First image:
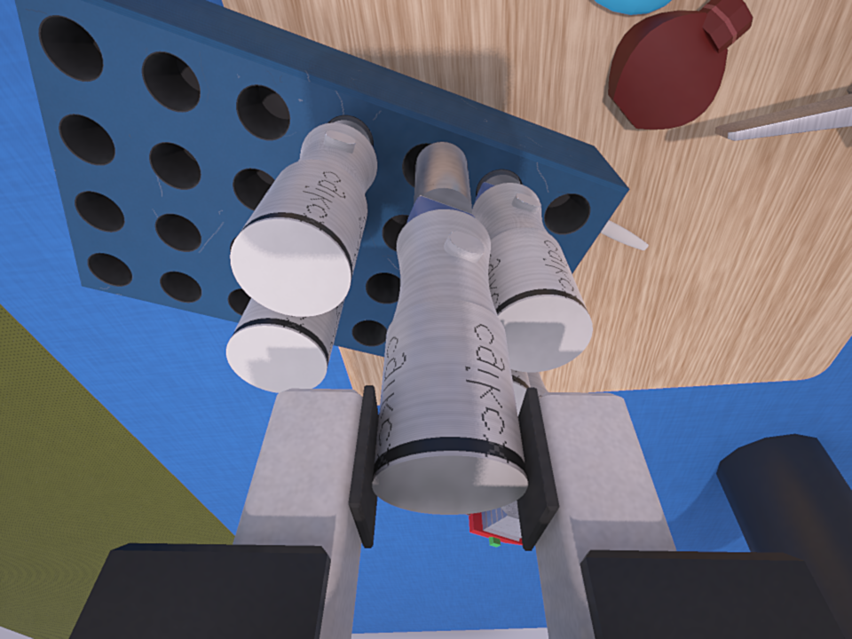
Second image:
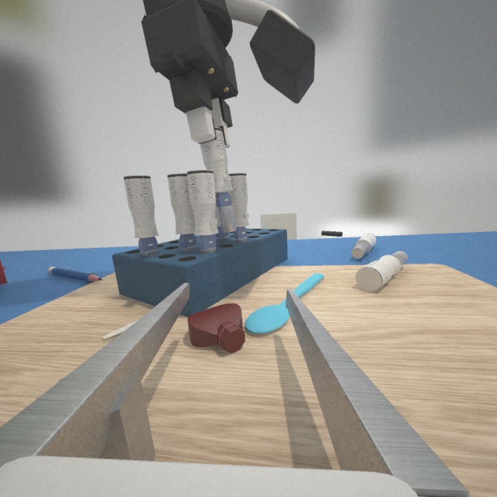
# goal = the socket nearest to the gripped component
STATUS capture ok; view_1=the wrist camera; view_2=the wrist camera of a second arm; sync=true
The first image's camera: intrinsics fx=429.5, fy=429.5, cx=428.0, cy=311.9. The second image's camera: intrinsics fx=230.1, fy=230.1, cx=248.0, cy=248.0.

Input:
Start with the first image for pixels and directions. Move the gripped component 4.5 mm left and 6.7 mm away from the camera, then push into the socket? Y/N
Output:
No. Swing the gripped component's tail end 7° towards the camera, pivoting on its tip. Then make that move, and slide it straight in.
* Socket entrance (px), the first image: (426, 167)
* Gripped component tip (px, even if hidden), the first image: (441, 165)
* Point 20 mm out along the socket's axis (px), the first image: (425, 195)
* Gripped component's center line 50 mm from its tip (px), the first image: (444, 286)
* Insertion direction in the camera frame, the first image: [0.01, -0.65, 0.76]
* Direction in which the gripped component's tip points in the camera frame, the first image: [0.01, -0.73, 0.68]
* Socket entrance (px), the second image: (226, 245)
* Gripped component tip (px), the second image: (229, 231)
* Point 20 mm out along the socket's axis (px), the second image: (224, 226)
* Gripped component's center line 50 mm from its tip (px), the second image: (219, 178)
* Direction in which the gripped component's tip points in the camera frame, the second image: [0.18, 0.97, 0.18]
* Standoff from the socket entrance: 15.2 mm
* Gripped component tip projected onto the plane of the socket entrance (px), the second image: (230, 246)
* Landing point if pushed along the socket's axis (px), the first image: (440, 146)

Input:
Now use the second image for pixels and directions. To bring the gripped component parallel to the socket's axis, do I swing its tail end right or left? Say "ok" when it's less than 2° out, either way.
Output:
Right

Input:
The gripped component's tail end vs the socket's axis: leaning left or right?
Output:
Left
